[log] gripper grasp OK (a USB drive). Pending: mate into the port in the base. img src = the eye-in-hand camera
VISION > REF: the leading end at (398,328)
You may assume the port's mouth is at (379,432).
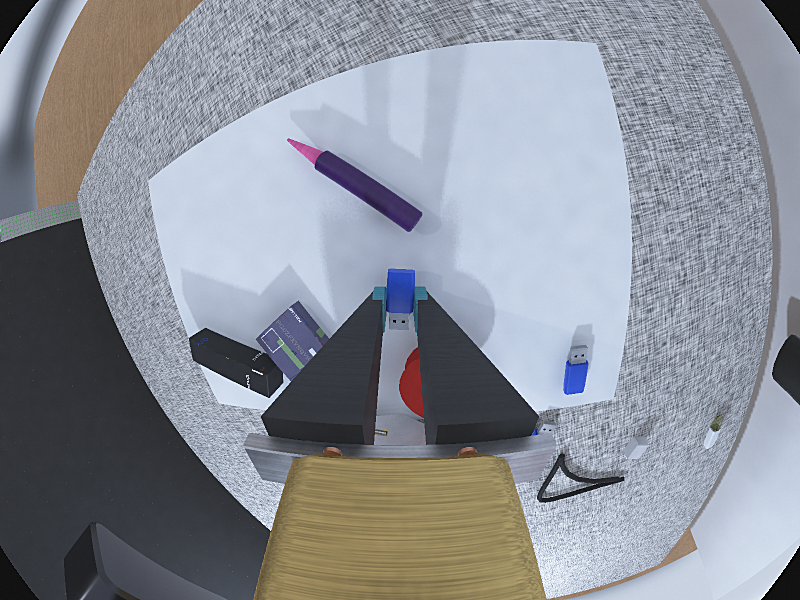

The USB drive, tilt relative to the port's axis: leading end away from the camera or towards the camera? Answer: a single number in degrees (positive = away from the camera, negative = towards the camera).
0.6

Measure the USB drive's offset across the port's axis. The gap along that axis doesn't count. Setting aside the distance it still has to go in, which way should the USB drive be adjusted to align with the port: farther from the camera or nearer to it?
Nearer

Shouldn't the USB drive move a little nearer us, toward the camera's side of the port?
Yes

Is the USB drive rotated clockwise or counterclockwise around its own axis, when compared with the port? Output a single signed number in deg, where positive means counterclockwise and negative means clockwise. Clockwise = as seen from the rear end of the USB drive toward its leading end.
11.8

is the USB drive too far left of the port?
no

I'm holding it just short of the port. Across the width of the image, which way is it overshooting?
To the right.

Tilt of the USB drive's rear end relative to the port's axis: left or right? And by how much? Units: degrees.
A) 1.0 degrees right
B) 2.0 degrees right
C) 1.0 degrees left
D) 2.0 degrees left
B

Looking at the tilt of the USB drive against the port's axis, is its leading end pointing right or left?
left

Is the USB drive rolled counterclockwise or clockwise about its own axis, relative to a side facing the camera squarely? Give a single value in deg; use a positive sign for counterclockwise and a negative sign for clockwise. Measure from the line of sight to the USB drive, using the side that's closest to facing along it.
1.1

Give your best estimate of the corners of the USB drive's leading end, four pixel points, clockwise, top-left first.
(389,326), (408,327), (408,330), (388,329)

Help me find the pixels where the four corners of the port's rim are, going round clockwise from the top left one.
(371,428), (387,431), (386,435), (370,432)

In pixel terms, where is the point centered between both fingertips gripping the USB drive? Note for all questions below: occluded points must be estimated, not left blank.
(400,299)

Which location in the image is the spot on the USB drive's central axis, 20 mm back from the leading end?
(400,298)

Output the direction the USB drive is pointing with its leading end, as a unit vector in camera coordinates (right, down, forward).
[-0.05, 0.93, 0.35]

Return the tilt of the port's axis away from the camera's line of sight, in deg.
43.9

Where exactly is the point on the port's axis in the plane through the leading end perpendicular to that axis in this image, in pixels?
(375,334)

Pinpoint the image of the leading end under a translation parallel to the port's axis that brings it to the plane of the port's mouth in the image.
(397,424)

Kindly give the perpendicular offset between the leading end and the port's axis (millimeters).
16.4
